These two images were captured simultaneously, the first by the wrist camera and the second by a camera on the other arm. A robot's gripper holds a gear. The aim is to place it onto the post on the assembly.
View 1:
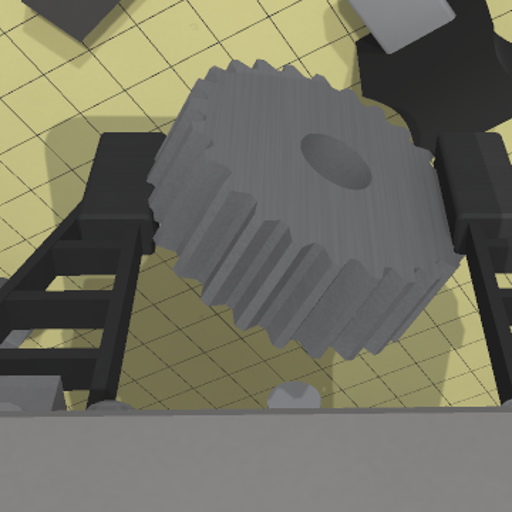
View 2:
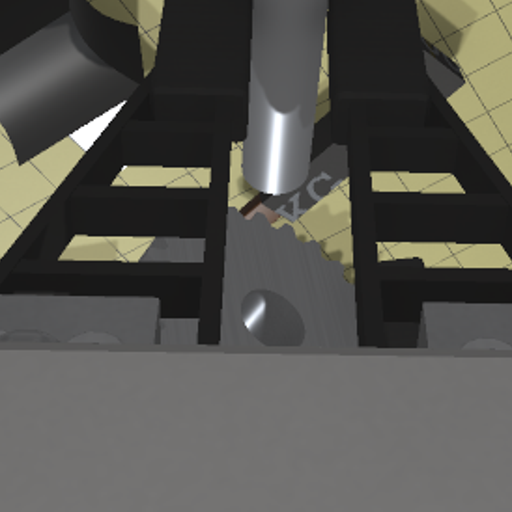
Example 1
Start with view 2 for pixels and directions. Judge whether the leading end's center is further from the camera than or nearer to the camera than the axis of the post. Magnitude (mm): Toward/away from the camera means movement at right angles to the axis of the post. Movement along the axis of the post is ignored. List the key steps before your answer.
View 2: leading end at [273, 319], post at [275, 167]
View 1: leading end at [284, 238], post at [294, 400]
Let g be the gap along the axis, d the offset away from view 2's camera, and s the offset to the right in view 2
s ≈ 1.8 mm
In view 2 it looks 23.9 mm out along the axis: 0.64 g - 0.77 d + 0.01 s = 23.9
In view 1 it looks 23.9 mm out along the axis: 0.69 g + 0.71 d - 0.18 s = 23.9
Solving: g = 36.1 mm, d = -1.0 mm
Answer: 1.0 mm nearer

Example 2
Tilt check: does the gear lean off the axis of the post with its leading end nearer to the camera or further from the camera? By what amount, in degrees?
10° further

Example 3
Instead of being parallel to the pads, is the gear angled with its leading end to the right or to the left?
Right

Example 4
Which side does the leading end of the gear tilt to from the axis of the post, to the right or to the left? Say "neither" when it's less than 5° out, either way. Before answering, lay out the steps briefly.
Leading end at [273, 319]
10 mm back along its center line: [242, 355]
If it were straight, that would be at [270, 353]
The difference has a component of 27.1 px to the left
At about 6.15 px/mm, that's 27.1 / 6.15 = 4.4 mm
Its tail end leans asin(4.4 / 10) = 26° that way, so its leading end points to the right
Answer: Right
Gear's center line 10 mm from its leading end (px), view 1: [315, 192]
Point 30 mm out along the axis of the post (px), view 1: [294, 265]
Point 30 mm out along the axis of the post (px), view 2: [264, 290]
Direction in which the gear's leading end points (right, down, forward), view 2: [0.52, -0.71, -0.48]
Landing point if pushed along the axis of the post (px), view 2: [287, 174]
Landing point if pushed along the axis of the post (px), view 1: [285, 406]

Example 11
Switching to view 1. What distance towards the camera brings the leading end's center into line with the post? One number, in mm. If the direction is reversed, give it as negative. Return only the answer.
-1.4

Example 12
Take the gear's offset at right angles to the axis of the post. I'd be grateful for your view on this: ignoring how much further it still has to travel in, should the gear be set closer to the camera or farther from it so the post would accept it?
farther
